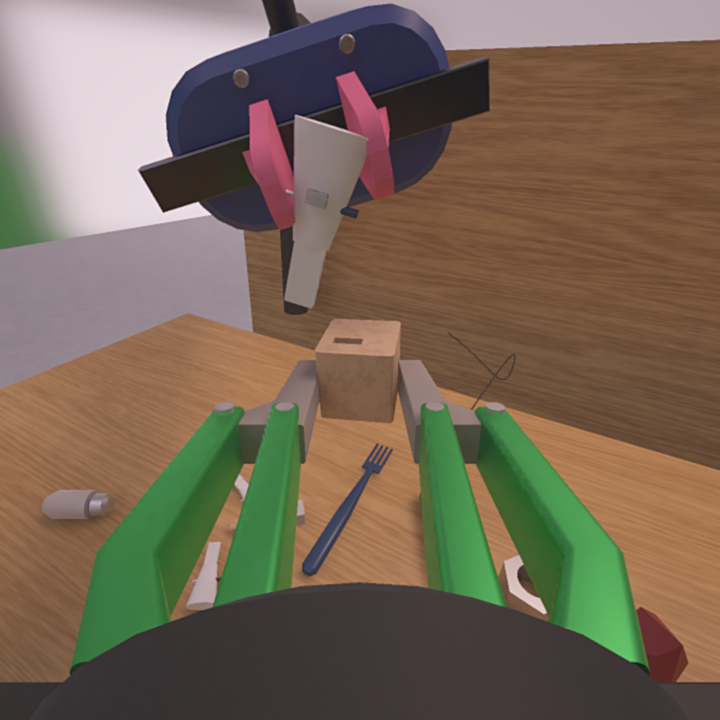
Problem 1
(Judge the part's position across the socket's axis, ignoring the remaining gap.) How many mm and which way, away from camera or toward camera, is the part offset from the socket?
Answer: 3.0 mm toward the camera.
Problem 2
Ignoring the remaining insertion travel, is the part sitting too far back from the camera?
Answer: No.
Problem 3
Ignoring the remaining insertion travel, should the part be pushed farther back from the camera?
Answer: Yes.
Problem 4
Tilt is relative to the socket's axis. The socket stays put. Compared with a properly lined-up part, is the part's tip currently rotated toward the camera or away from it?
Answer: The tip is rotated 6° away from the camera.
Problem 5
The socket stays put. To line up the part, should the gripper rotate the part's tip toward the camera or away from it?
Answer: Rotate the tip 6° toward the camera.
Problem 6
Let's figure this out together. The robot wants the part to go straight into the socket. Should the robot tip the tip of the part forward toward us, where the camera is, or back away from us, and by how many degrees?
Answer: Forward toward us, 6 degrees.
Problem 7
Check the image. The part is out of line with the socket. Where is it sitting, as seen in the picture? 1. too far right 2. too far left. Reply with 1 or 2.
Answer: 2
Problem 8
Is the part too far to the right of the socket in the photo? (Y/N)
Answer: N
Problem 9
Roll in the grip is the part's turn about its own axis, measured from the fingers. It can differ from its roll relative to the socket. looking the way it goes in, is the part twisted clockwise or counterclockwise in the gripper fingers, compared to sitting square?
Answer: clockwise
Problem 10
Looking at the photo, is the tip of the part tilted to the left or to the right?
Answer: To the left.
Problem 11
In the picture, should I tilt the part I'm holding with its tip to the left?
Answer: No
